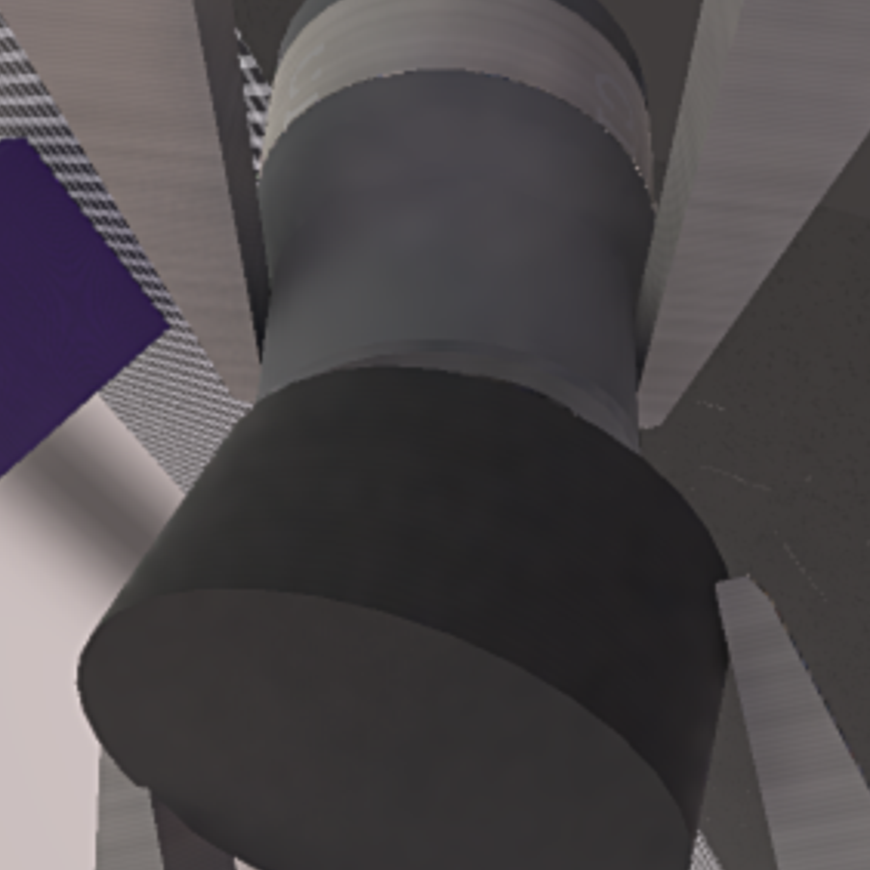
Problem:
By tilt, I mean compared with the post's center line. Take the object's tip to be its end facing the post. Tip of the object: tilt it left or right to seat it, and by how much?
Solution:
Left by 16°
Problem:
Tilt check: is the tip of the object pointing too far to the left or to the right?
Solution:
right
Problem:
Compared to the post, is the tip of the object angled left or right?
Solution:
Right.
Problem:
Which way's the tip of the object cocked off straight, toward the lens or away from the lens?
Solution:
Away
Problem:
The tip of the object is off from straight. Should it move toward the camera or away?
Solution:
toward
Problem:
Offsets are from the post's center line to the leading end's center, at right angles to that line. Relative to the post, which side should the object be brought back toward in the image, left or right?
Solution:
Left
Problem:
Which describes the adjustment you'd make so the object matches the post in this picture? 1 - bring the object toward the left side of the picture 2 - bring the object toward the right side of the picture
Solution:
1
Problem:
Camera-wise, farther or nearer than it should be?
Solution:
Nearer
